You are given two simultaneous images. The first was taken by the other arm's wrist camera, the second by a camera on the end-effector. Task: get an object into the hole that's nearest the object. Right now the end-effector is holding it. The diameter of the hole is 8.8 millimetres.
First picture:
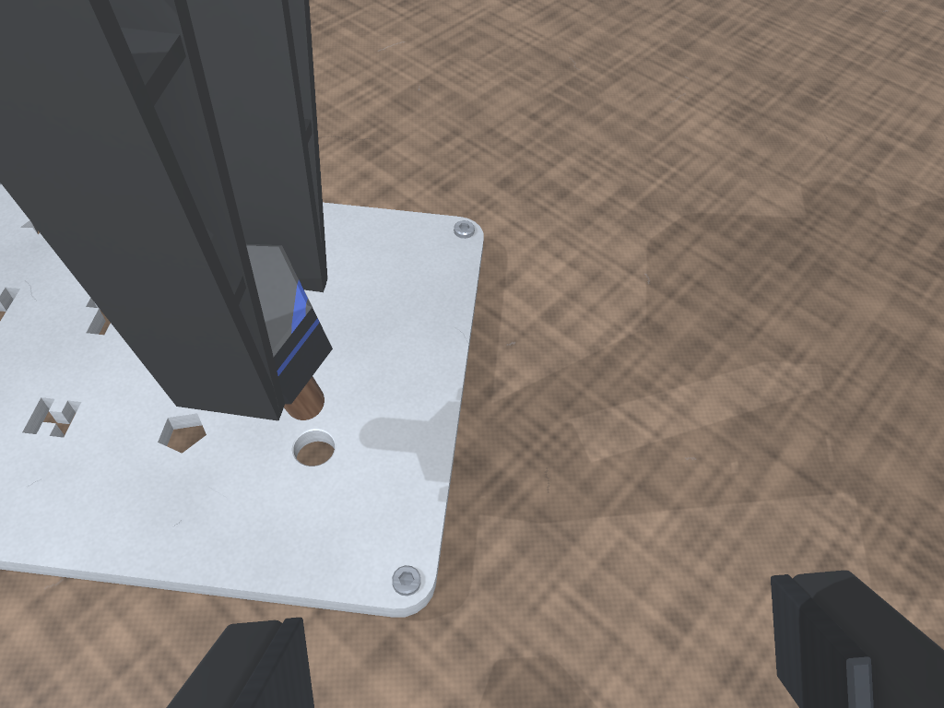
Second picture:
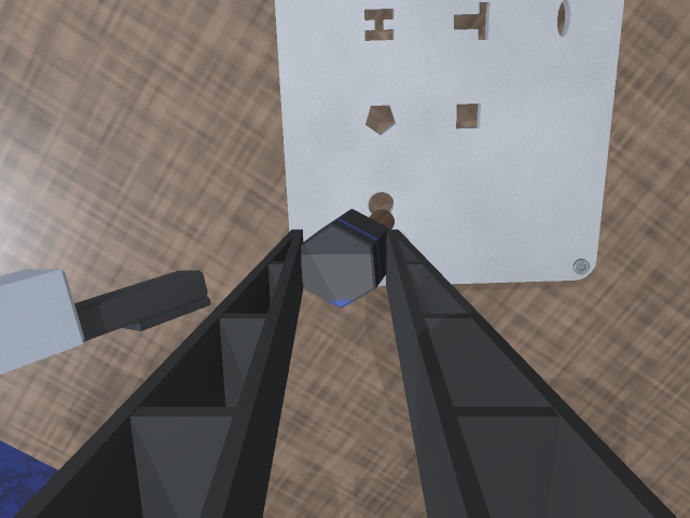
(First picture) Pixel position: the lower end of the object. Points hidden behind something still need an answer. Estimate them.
(304, 401)

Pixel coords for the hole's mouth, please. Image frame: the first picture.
(313, 447)

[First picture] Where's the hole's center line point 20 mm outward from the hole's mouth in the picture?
(301, 395)

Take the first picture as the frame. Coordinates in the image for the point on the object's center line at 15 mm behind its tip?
(287, 376)

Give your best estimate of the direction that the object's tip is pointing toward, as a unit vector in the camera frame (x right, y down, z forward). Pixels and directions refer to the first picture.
[0.01, 0.34, 0.94]

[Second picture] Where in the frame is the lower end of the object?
(382, 221)

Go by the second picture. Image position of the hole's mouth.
(381, 204)

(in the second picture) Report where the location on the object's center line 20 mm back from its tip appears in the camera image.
(365, 237)

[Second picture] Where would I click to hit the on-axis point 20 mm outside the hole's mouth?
(385, 219)

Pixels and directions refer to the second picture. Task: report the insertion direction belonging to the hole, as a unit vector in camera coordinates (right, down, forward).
[0.00, -0.31, 0.95]

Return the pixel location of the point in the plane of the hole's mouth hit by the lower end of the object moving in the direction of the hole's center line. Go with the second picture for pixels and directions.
(379, 207)

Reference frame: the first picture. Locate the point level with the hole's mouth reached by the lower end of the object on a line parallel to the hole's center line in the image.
(316, 451)

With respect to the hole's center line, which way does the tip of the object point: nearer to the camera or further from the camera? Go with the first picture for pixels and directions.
further

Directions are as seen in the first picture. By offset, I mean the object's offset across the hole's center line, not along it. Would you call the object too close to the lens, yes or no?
Yes

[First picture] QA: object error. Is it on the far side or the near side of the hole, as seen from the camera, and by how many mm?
Near side, 1 mm

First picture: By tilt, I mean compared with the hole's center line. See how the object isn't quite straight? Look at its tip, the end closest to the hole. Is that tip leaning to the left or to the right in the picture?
Right
